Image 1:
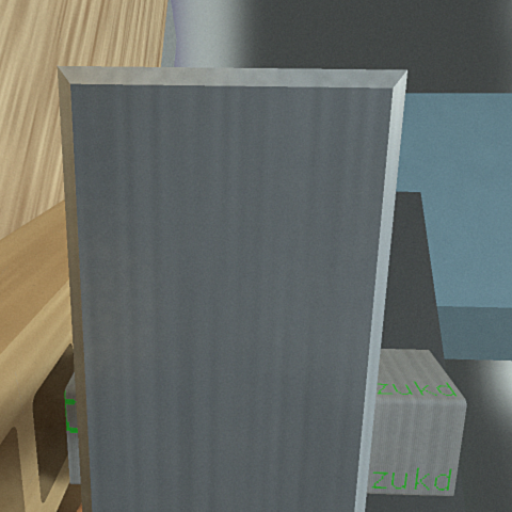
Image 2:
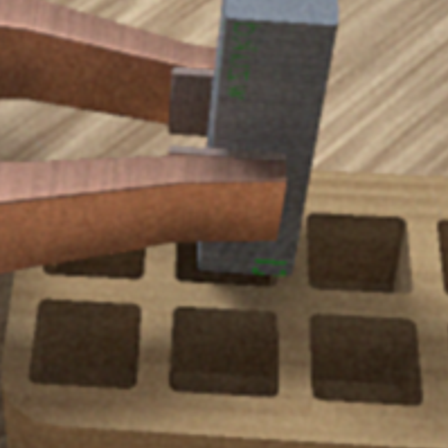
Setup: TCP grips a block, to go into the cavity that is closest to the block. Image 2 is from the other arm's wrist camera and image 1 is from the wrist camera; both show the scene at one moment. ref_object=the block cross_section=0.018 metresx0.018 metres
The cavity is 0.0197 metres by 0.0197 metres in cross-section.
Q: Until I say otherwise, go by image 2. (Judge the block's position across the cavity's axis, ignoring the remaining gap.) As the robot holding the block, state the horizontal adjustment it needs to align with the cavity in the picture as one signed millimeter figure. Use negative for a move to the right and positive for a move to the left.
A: +3 mm

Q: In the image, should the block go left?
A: Yes

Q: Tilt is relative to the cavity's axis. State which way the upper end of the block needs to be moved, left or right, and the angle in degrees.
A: Left, 2 degrees

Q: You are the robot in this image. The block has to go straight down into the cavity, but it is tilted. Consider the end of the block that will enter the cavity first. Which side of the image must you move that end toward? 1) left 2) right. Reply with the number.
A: 2

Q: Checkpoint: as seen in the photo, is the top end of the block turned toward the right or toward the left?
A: right
